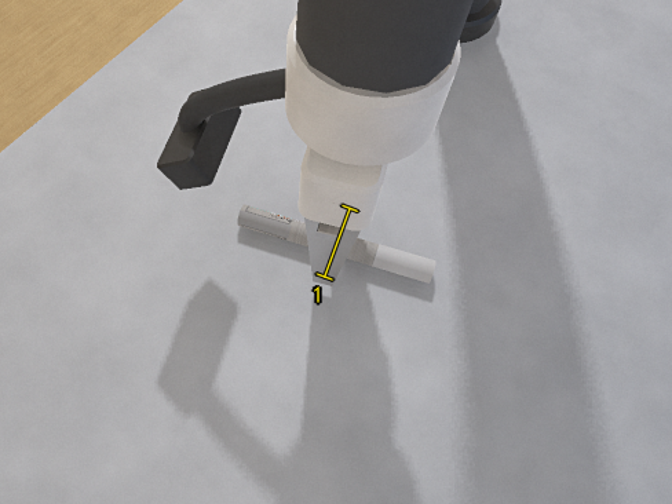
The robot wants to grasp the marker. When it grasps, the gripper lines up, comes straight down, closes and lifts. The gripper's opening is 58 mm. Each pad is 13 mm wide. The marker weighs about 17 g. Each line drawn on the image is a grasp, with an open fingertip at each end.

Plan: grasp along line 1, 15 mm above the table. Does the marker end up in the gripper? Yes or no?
No
